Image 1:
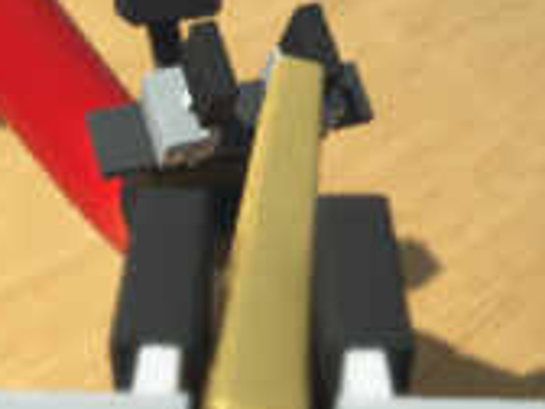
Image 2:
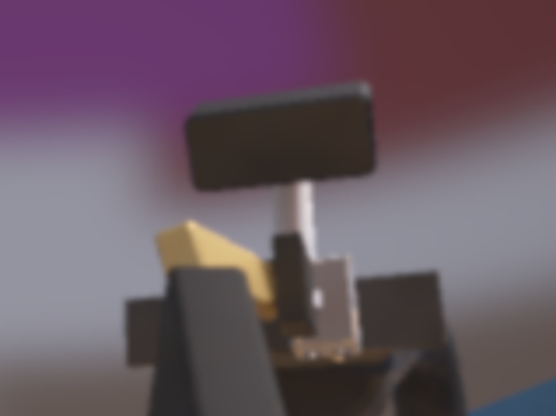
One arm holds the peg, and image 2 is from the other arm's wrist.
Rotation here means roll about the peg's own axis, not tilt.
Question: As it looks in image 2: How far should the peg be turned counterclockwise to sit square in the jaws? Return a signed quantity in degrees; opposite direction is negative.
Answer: -12
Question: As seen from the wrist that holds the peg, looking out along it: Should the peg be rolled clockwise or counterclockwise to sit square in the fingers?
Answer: Counterclockwise
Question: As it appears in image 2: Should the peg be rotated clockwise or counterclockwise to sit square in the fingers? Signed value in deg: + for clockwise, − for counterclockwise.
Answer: 12
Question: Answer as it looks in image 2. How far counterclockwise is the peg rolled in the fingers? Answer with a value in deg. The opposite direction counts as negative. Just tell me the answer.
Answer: 12
